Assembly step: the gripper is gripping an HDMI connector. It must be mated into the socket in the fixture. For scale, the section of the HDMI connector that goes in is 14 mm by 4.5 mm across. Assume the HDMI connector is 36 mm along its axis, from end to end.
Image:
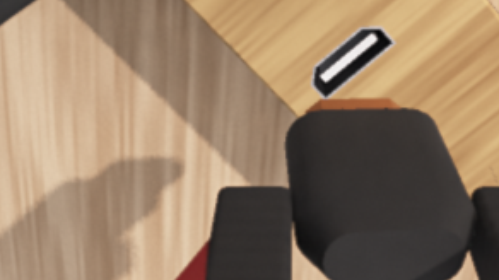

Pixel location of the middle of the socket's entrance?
(348, 59)
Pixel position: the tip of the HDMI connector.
(354, 112)
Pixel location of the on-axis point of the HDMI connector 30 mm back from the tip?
(386, 228)
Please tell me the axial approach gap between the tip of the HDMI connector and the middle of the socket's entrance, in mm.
21.0 mm
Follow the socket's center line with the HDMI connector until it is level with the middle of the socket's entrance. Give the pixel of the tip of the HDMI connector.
(346, 65)
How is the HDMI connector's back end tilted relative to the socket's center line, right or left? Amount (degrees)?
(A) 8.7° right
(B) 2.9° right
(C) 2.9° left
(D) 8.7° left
B
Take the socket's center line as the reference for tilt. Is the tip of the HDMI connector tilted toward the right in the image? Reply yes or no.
no
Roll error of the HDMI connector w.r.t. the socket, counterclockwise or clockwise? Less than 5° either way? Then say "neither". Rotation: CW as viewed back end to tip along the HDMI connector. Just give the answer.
Clockwise
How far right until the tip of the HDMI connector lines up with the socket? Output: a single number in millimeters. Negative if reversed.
0.6
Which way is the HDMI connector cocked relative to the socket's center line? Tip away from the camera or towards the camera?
Towards
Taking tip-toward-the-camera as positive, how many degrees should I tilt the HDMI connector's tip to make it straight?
-4.3 degrees
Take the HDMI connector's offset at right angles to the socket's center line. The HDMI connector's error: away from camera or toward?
Away from the camera.
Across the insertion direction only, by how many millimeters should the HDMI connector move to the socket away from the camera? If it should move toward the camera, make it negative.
-0.9 mm
